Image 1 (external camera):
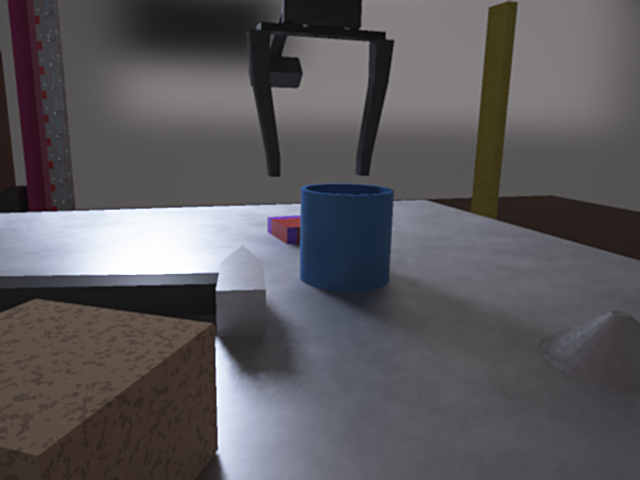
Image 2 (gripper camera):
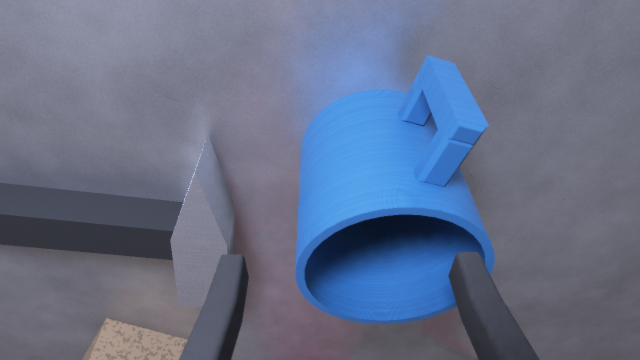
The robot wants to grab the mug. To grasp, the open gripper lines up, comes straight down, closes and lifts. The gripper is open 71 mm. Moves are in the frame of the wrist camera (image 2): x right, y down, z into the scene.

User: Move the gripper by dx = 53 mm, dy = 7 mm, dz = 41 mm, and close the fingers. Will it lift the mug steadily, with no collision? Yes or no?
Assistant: Yes

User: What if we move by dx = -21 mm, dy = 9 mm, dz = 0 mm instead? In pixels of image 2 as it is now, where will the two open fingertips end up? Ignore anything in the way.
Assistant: (186, 292) and (391, 290)

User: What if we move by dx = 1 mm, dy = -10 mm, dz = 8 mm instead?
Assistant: (252, 235) and (447, 233)

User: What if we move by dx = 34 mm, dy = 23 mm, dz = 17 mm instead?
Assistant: (343, 316) and (526, 314)

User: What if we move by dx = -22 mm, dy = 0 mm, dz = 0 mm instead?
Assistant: (182, 267) and (387, 265)
